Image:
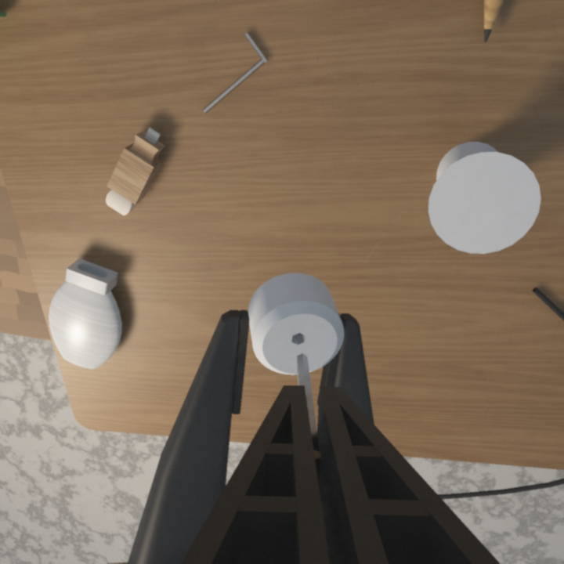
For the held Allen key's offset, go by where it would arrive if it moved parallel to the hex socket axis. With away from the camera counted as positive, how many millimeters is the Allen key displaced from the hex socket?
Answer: 1.8 mm
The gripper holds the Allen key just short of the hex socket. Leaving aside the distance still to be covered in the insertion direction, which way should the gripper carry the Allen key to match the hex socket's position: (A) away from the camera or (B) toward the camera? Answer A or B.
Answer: B
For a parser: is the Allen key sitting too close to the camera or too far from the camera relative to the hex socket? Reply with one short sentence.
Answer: It is too far from the camera.
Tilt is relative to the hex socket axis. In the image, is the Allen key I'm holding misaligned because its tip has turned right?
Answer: Yes
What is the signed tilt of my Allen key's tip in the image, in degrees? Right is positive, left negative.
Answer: 3°
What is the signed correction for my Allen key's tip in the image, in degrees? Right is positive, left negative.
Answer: -3°
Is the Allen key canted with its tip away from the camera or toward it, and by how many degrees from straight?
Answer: Tip away from the camera, 20°
